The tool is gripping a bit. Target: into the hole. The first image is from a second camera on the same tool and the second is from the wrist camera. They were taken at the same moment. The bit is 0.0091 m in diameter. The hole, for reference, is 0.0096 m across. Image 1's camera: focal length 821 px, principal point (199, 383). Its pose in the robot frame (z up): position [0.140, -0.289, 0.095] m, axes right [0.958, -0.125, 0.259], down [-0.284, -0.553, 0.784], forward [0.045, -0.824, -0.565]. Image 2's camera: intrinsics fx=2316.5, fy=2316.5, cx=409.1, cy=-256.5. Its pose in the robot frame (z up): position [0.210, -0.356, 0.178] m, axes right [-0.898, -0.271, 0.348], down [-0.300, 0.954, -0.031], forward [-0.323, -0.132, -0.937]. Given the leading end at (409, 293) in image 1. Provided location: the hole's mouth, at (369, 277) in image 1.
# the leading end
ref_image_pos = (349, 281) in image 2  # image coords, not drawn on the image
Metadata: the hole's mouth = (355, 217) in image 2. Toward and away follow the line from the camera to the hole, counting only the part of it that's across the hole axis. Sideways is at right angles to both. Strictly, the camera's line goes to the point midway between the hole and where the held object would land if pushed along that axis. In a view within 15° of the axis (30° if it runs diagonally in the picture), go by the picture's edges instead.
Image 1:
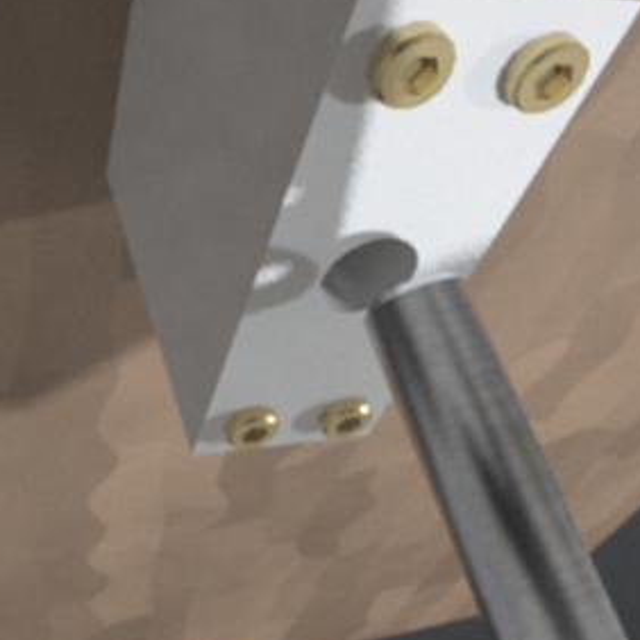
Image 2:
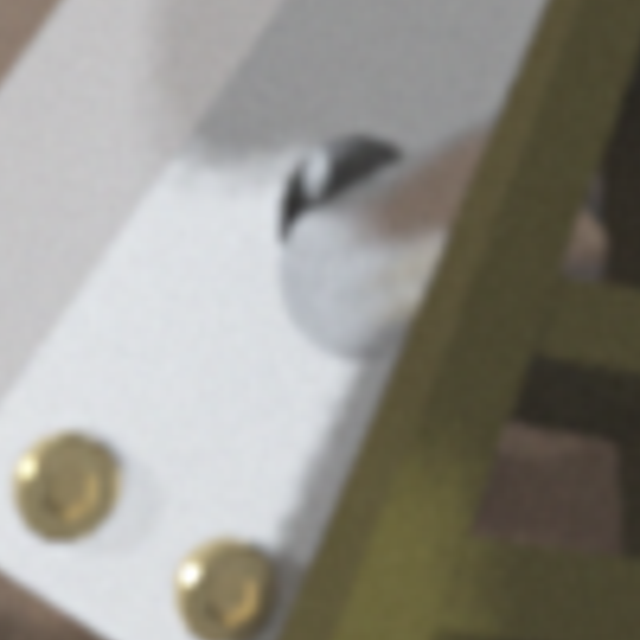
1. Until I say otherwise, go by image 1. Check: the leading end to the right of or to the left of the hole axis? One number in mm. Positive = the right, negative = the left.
2.4
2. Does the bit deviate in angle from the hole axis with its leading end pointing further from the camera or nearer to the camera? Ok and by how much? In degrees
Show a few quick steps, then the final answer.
If it were straight, the bit would be seen about 56° from end-on
It's seen about 75° from end-on
Its back end leans 75 - 56 = 19° further from the camera, so its leading end points nearer to the camera
Answer: nearer, 19°
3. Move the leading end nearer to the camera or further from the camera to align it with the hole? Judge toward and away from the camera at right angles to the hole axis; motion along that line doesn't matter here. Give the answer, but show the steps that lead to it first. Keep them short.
Image 1: leading end at (409, 293), hole at (369, 277)
Image 2: leading end at (349, 281), hole at (355, 217)
Let g be the gap along the axis, d the offset away from image 1's camera, and s the offset to the right in image 1
s ≈ 2.4 mm
In image 1 it looks 2.9 mm out along the axis: 0.8 g + 0.6 d - 0.01 s = 2.9
In image 2 it looks 3.3 mm across the axis (down is positive): -0.85 d + 0.52 s = 3.3
Solving: g = 5.5 mm, d = -2.4 mm
Answer: further
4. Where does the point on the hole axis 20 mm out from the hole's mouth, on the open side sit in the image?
(465, 460)
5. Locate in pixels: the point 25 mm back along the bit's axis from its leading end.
(532, 582)
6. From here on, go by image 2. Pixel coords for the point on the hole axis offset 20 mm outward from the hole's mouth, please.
(484, 280)
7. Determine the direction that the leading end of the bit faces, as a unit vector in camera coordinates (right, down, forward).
[-0.39, 0.36, 0.85]
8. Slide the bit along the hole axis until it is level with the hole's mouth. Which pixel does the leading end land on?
(319, 264)
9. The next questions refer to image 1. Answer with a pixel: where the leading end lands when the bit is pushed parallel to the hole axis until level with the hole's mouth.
(385, 249)
